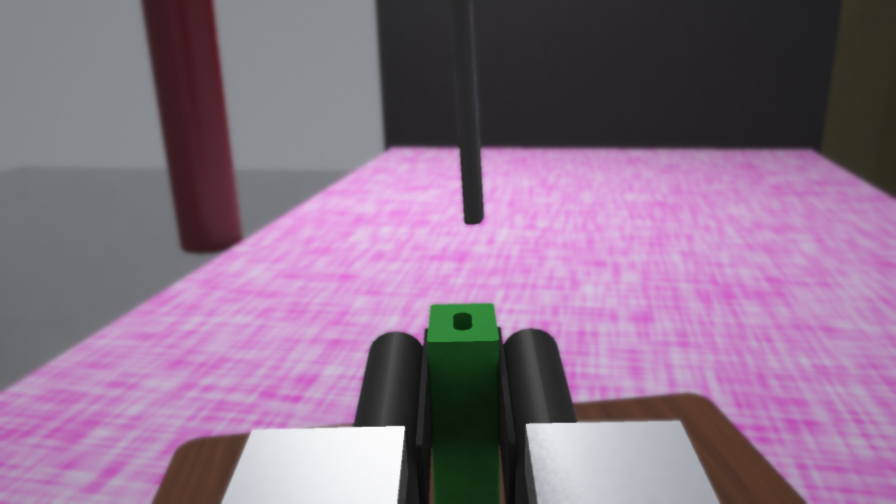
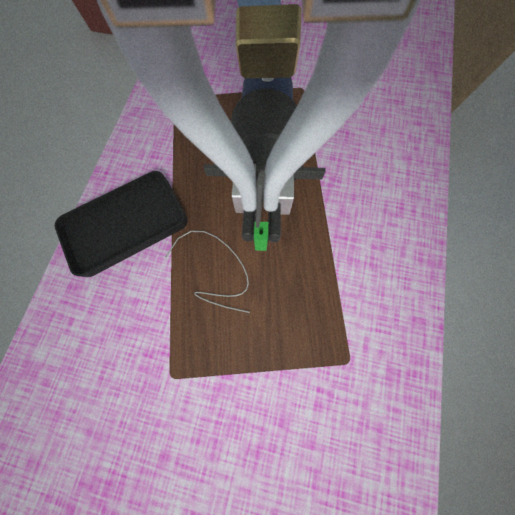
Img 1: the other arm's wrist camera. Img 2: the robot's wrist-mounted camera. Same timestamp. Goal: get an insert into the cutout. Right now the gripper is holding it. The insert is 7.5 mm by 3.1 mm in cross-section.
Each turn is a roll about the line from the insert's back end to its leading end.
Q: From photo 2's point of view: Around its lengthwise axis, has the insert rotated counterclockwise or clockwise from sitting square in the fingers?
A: clockwise
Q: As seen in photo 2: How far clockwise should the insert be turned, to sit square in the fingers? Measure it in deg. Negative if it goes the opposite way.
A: -12
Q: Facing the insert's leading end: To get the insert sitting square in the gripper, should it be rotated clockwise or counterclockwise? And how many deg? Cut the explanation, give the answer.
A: clockwise, 12 deg
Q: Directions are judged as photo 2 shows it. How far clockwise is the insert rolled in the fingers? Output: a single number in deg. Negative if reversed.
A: 12
